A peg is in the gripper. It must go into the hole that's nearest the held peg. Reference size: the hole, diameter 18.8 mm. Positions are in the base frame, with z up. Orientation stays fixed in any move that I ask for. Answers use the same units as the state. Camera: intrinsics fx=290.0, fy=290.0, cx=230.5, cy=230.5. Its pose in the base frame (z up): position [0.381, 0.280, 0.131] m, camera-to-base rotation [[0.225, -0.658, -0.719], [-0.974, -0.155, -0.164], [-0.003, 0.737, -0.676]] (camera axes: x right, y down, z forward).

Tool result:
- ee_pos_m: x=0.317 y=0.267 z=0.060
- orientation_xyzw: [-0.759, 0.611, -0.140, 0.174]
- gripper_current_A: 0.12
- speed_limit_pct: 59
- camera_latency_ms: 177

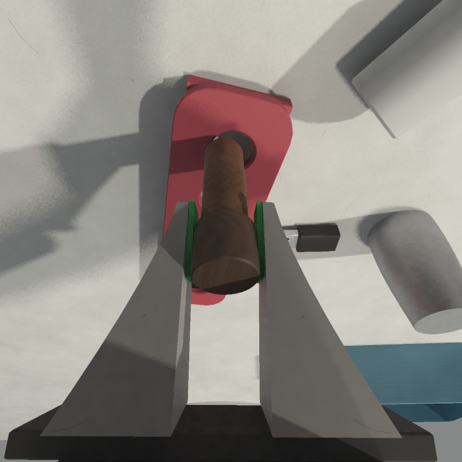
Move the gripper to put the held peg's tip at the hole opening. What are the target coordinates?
x=0.317 y=0.263 z=0.057
